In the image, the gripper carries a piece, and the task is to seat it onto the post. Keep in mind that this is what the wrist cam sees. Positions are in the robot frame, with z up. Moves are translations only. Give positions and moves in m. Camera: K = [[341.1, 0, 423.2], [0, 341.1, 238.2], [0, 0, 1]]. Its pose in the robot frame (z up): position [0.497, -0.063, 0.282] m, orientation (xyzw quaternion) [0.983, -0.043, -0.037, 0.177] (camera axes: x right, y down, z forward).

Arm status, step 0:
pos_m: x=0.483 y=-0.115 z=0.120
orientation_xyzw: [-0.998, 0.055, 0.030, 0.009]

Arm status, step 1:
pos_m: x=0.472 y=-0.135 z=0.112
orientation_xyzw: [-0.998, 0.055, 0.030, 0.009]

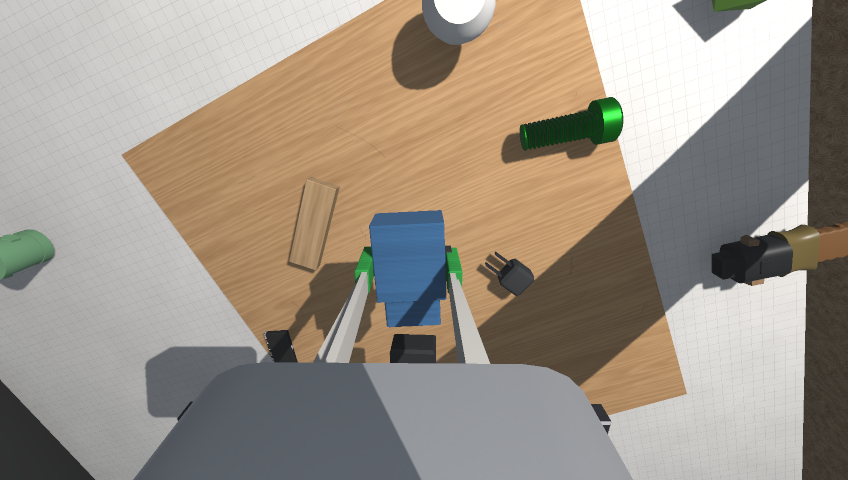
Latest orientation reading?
[-0.998, 0.055, 0.030, 0.009]

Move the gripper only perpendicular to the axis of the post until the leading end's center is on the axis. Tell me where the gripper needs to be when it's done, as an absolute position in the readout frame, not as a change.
x=0.472 y=-0.135 z=0.119

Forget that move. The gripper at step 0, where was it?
x=0.483 y=-0.115 z=0.120
